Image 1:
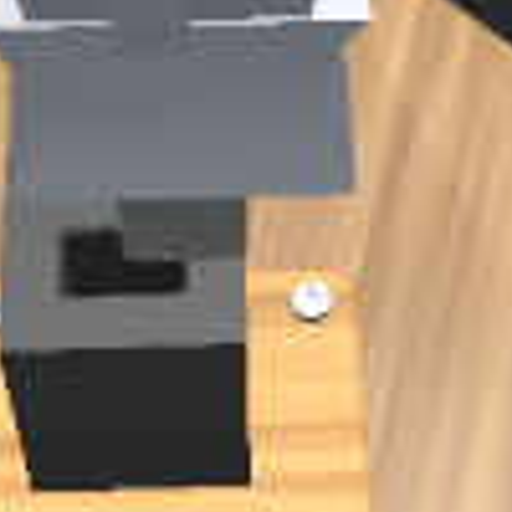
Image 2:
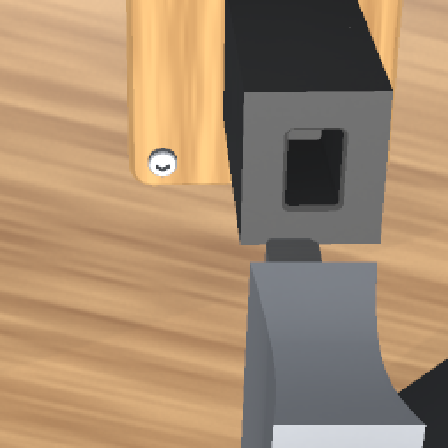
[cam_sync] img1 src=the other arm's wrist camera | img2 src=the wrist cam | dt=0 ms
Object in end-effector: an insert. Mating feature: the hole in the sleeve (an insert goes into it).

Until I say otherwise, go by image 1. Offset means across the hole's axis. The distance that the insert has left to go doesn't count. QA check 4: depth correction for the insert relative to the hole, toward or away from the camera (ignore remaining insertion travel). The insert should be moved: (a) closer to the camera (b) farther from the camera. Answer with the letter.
b

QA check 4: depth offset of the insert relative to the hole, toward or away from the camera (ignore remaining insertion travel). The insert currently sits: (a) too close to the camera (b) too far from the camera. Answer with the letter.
a

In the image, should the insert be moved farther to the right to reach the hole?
No

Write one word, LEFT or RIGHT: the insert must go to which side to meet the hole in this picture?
LEFT

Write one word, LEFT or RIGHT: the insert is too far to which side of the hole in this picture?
RIGHT
